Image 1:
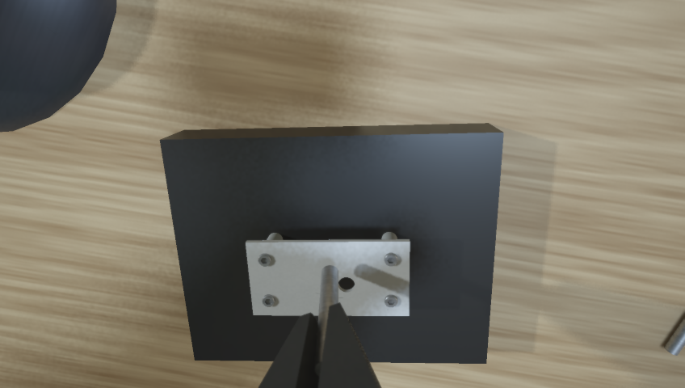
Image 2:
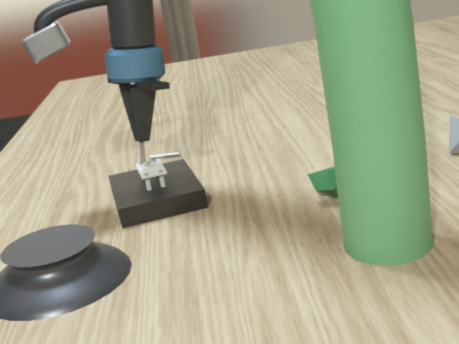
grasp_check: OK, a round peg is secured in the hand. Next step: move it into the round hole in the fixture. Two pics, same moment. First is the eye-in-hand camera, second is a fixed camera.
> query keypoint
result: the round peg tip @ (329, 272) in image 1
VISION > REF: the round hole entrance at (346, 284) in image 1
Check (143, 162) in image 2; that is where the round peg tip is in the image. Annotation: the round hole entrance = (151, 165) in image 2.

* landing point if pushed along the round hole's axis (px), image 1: (332, 261)
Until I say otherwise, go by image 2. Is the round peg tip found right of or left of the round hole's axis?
left
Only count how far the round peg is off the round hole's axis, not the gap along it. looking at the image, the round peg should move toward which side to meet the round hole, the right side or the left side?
the right side
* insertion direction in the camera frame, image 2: [0.15, 0.93, 0.33]
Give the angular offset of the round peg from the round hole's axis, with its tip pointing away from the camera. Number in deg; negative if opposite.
-4.3
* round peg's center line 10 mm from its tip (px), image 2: (142, 152)
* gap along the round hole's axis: 0.72 cm
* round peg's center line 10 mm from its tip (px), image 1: (329, 294)
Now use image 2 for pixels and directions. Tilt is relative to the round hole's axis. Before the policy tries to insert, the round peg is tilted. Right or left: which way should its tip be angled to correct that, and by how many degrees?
Right, 7.5 degrees
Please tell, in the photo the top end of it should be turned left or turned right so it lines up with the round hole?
left
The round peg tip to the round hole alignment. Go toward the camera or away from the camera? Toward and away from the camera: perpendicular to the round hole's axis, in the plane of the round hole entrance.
away
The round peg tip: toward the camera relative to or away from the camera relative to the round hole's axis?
toward
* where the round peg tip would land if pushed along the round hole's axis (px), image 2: (144, 168)
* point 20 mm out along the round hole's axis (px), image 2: (147, 147)
